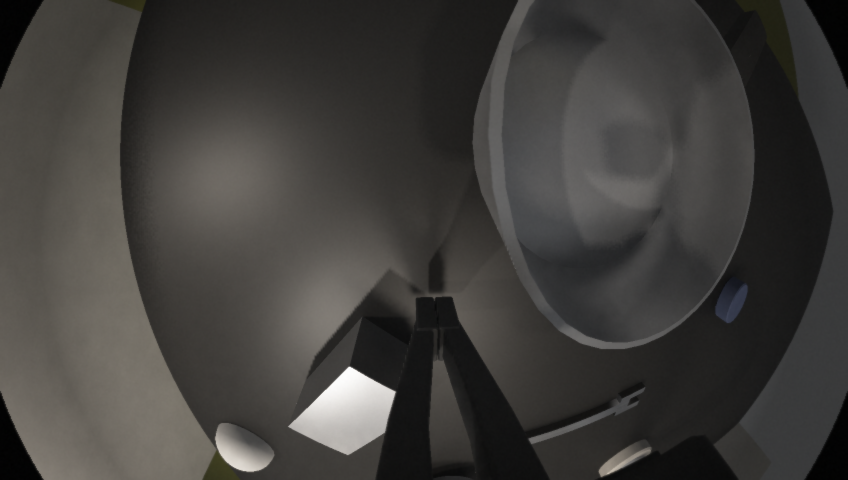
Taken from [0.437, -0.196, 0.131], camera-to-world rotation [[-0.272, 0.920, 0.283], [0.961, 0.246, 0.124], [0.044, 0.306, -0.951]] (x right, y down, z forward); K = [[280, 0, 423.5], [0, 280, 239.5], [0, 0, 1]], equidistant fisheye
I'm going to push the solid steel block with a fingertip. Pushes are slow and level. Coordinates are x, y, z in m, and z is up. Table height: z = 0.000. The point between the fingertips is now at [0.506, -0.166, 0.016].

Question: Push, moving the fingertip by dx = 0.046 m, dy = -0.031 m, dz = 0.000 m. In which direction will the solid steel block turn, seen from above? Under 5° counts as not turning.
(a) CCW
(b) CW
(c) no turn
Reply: a
